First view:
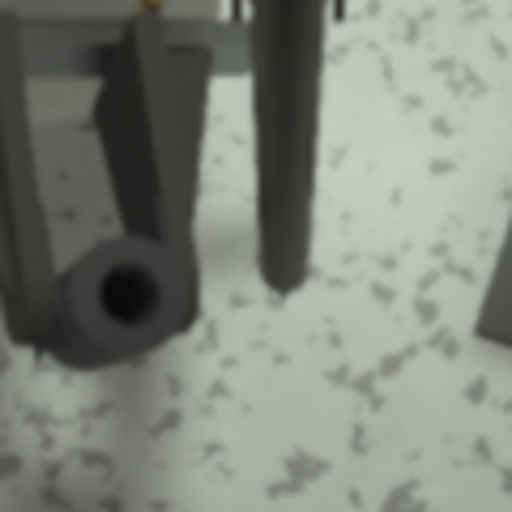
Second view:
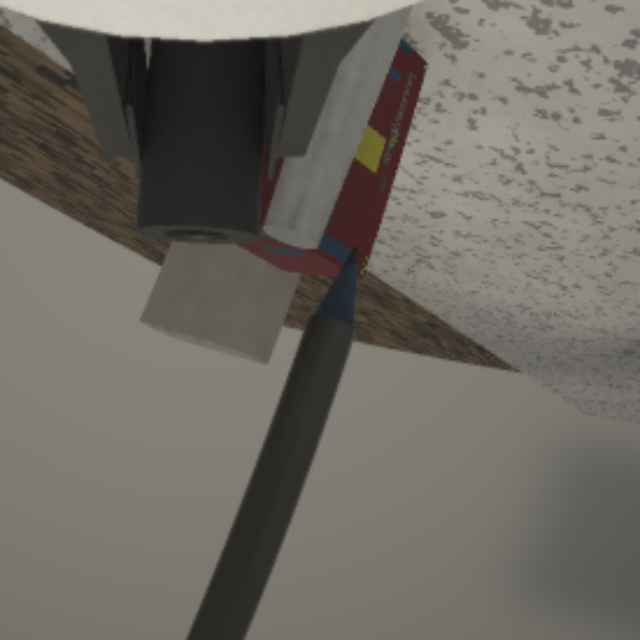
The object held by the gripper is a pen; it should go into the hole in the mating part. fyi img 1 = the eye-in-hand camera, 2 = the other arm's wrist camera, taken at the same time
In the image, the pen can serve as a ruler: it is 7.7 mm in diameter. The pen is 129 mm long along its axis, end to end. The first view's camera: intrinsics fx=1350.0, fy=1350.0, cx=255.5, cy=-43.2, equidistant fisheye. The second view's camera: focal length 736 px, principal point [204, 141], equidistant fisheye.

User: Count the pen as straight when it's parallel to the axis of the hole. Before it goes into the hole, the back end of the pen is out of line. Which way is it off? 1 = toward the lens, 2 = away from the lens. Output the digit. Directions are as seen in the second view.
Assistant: 1
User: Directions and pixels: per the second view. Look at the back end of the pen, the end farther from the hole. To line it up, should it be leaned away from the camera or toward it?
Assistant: Away
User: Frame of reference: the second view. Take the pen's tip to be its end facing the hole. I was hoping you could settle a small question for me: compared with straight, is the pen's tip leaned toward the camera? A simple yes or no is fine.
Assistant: No
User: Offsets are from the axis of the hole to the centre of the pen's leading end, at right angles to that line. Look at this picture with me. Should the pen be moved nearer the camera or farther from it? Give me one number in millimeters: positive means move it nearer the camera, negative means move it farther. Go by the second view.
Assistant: +4.8 mm
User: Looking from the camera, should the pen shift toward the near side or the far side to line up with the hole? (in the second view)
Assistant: Near side
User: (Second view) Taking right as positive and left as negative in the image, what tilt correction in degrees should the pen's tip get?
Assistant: -16°
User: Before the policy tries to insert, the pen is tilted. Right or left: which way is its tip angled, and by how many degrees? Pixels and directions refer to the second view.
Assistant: Right, 16 degrees
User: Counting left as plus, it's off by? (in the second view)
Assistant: -25.0 mm
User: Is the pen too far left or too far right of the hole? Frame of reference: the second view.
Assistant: right
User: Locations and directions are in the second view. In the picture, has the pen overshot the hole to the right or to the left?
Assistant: It has overshot to the right.
